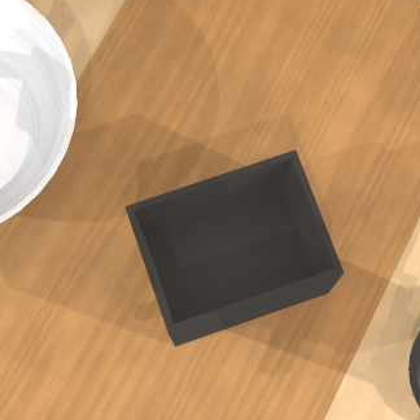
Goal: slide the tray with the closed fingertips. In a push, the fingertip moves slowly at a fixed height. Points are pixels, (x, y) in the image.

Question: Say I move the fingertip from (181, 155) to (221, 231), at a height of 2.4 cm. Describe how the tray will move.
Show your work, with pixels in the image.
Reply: In the image, it goes mostly down.
The center of mass is at (232, 254).
The push's line passes through the center of mass.
Pushing down, through the center of mass, slides it with almost no turn.
Answer: It slides along with almost no turn.
